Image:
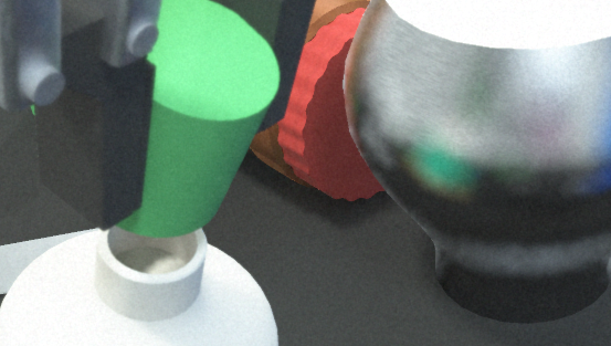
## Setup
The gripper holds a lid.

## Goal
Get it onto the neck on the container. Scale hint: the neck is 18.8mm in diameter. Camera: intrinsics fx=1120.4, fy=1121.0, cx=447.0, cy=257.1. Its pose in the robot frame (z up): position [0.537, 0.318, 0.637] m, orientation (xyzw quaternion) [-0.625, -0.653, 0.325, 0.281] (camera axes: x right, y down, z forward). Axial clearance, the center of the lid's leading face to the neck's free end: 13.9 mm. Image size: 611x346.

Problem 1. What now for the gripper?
Tilt the lid's tail end 10° left and 5° to the far side, pivoting on its leading end. Move the lid 2.0 mm right and 1.7 mm to the near side. Then slide it straight on.
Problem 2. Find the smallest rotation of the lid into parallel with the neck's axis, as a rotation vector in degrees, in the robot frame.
[11, -3, 0]
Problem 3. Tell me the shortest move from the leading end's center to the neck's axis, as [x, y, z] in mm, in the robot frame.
[1.2, 2.1, -0.8]
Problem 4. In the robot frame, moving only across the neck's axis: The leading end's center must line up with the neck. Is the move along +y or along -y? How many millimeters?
+y, 2.1 mm
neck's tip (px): [152, 240]
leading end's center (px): [148, 176]
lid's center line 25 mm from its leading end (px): [189, 75]
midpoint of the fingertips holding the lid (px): [170, 146]
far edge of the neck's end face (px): [157, 202]
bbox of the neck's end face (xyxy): [96, 201, 207, 282]
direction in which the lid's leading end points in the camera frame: [-0.44, 0.56, 0.70]
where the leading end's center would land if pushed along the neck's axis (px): [142, 232]
